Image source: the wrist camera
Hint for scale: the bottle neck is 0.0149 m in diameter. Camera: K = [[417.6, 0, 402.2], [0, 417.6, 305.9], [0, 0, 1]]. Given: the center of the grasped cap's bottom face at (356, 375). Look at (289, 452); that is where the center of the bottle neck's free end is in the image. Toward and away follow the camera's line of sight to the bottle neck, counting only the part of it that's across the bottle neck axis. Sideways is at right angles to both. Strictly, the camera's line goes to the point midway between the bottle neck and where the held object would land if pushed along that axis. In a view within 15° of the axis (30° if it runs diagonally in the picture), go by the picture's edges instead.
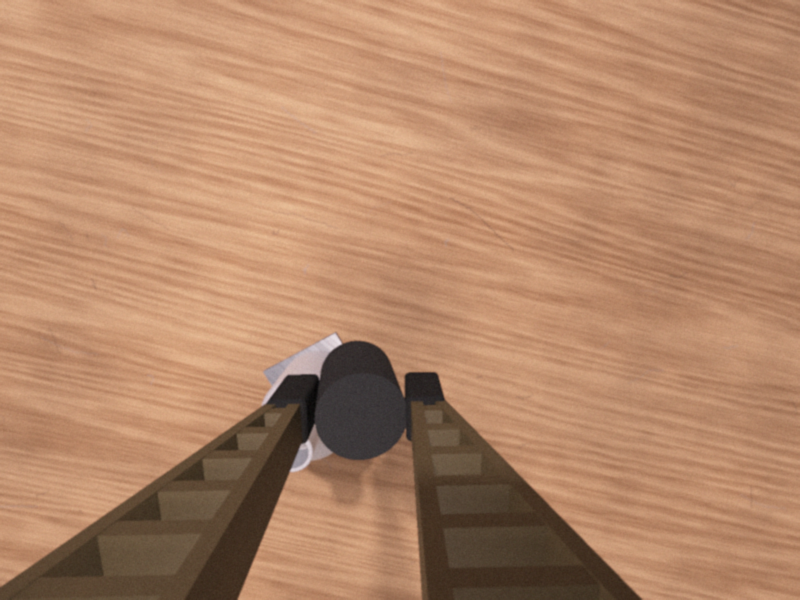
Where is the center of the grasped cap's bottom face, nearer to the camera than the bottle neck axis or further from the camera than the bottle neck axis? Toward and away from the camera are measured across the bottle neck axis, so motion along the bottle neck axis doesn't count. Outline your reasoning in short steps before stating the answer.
Leading end at (356, 375), bottle neck at (289, 452)
Gap along the axis ≈ 11.5 mm
Pushed straight on, it lands at (360, 362)
Its miss has a component of 108.6 px nearer to the camera
Scale that way ≈ 2.9 px/mm
Offset = 108.6 / 2.9 = 37.4 mm
So: nearer

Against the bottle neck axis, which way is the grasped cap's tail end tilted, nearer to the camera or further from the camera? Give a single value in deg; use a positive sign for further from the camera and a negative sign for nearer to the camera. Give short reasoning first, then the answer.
Leading end at (356, 375)
20 mm back along its center line: (360, 403)
If it were straight, that would be at (349, 404)
The difference has a component of 4.6 px nearer to the camera
At about 3.9 px/mm, that's 4.6 / 3.9 = 1.2 mm
Its tail end leans asin(1.2 / 20) = 3° that way, so its leading end points further from the camera
So: -3

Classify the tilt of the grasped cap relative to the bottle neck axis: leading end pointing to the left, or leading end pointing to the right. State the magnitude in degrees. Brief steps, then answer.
Leading end at (356, 375)
20 mm back along its center line: (360, 403)
If it were straight, that would be at (349, 404)
The difference has a component of 10.0 px to the right
At about 4.14 px/mm, that's 10.0 / 4.14 = 2.4 mm
Its tail end leans asin(2.4 / 20) = 7° that way, so its leading end points to the left
So: left, 7 degrees
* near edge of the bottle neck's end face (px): (297, 432)
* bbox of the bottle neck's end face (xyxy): [267, 431, 312, 472]
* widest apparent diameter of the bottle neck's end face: 46 px
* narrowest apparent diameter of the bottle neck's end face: 41 px
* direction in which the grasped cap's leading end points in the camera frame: [-0.15, -0.18, 0.97]
